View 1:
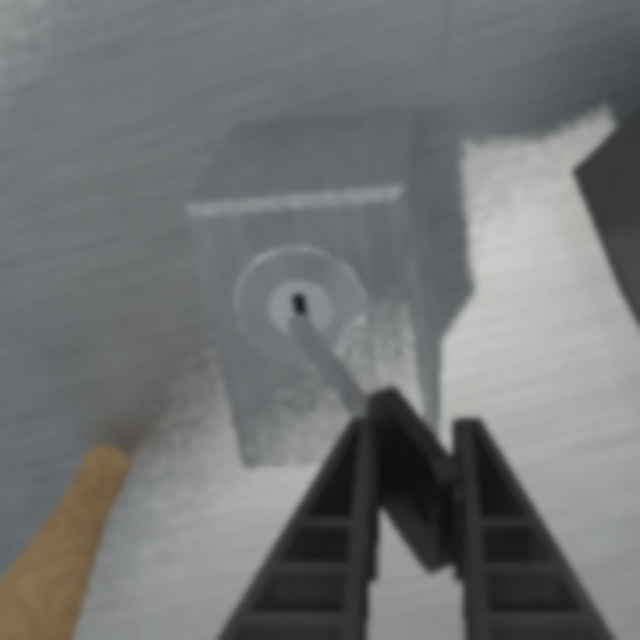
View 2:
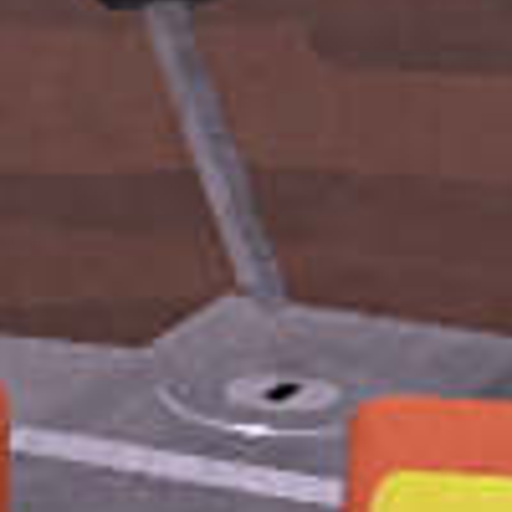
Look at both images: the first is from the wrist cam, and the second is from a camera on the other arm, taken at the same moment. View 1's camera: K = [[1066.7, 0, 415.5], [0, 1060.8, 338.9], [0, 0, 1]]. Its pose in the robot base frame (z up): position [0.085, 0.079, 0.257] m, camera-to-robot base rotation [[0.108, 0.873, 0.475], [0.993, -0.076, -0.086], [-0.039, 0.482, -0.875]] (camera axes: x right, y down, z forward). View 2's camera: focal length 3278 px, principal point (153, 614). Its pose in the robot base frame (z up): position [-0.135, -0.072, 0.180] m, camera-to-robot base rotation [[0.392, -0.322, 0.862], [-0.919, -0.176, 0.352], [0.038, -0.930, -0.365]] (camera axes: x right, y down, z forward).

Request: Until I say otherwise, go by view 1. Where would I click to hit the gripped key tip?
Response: (293, 321)

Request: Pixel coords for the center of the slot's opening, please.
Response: (300, 309)

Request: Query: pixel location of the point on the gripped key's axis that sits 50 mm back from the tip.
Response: (425, 500)

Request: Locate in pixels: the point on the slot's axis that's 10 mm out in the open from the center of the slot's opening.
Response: (293, 333)

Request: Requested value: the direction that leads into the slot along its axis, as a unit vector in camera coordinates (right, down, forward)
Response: [0.04, -0.48, 0.88]

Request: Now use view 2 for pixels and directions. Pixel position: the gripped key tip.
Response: (273, 307)

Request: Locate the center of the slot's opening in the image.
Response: (281, 392)

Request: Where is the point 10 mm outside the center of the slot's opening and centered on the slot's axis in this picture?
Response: (286, 300)

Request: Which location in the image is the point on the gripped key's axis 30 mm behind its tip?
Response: (175, 35)

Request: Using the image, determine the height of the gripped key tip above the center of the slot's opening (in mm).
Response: 10 mm

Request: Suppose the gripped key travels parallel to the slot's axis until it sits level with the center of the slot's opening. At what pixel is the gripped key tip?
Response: (268, 398)

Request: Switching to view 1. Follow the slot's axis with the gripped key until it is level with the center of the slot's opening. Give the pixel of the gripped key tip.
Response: (300, 297)

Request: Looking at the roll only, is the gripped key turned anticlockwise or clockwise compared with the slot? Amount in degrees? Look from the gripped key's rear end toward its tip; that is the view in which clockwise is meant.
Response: Hard to tell from this view: somewhere between 12.0 degrees clockwise and 16.0 degrees anticlockwise. A closer look or another angle would help.

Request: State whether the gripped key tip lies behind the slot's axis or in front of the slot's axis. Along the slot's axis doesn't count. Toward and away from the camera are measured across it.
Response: In front

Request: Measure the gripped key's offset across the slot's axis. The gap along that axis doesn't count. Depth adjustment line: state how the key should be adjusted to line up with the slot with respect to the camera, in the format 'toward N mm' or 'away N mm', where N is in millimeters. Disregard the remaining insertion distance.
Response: away 3 mm

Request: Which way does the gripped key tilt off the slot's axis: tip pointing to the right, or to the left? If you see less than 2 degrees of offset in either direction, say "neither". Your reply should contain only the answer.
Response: Left

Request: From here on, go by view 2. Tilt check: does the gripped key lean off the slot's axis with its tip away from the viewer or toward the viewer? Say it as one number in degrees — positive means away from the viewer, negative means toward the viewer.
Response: -23.0

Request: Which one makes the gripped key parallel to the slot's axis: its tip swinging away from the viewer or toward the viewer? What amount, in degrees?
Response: Away, 23.0 degrees
